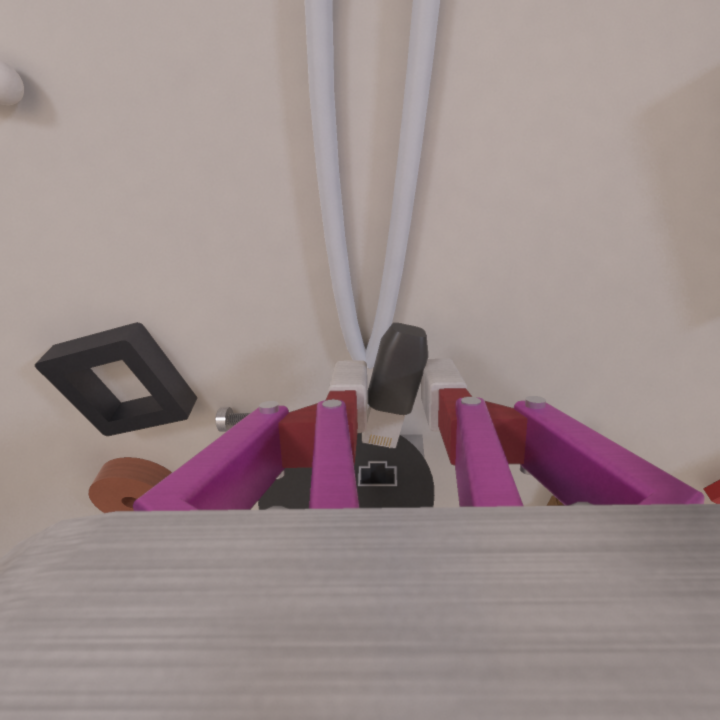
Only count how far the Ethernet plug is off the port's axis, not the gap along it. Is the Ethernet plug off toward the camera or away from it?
away

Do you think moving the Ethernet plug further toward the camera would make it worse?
No

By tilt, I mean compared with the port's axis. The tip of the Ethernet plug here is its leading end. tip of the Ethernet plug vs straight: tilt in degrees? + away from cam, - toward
-14.8°

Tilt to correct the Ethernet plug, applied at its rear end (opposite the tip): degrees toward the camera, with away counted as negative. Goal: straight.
14.8°

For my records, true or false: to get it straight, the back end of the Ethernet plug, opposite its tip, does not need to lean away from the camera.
True

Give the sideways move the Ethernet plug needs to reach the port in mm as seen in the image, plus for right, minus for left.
-1 mm

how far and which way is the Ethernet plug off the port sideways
1 mm right

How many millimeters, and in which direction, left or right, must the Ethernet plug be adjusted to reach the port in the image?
1 mm, left

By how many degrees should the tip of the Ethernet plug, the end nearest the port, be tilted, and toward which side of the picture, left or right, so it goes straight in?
14.5° to the right
